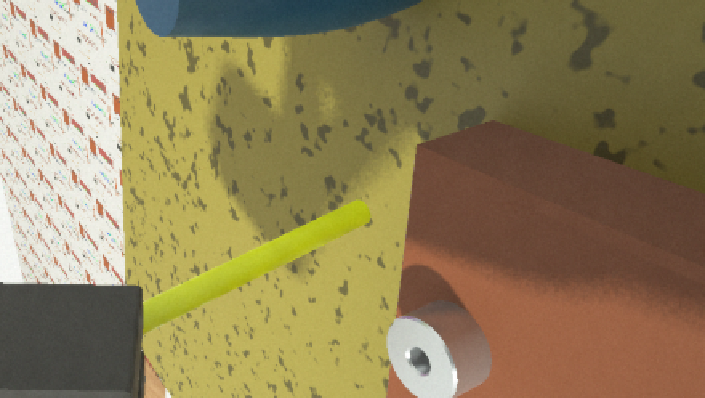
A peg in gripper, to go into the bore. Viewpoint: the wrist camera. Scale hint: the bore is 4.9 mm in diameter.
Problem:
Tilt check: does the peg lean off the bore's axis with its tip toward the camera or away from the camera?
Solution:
toward
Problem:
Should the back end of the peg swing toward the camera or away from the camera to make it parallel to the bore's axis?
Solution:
toward
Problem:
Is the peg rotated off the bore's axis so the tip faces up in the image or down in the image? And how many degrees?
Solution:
up, 4.9 deg
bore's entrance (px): (418,361)
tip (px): (361,211)
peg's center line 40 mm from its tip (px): (150,314)
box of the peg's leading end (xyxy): [353, 199, 370, 223]
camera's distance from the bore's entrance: 12.3 cm
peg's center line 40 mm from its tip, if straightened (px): (143,290)
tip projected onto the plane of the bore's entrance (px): (378,205)
